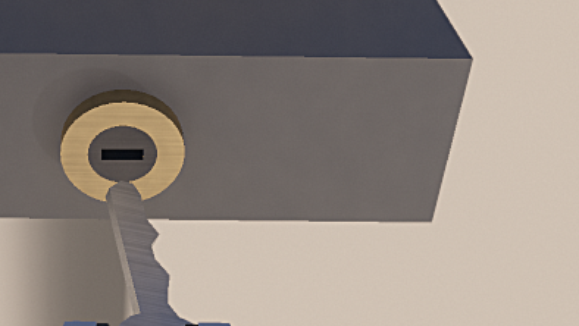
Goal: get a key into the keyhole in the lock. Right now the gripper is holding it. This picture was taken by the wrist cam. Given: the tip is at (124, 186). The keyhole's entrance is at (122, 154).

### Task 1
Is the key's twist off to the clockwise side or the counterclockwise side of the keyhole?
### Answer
clockwise
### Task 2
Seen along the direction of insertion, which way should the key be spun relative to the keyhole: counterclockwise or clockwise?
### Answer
It should be spun counterclockwise.
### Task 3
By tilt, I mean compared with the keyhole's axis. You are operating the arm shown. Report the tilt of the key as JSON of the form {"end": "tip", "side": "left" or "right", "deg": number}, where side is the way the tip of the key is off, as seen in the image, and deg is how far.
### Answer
{"end": "tip", "side": "left", "deg": 7.9}
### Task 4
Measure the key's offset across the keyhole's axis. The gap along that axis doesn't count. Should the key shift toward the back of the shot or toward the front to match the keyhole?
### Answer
Toward the back
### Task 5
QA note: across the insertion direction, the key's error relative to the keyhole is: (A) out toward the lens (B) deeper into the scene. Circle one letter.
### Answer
A
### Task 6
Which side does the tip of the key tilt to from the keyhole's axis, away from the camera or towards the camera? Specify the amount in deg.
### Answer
0.6 deg towards
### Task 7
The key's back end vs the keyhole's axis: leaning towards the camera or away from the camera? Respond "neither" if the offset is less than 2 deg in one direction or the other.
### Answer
neither
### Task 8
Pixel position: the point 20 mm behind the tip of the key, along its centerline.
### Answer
(145, 262)
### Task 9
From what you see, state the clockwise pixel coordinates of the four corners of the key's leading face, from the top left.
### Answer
(120, 180), (132, 183), (128, 191), (116, 189)
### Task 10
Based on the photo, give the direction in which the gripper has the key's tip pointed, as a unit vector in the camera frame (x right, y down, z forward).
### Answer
[-0.14, -0.55, 0.83]
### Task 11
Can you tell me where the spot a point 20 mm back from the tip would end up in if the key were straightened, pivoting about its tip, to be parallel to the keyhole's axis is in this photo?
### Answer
(128, 263)
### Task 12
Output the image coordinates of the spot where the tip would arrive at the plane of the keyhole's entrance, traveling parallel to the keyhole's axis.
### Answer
(122, 122)
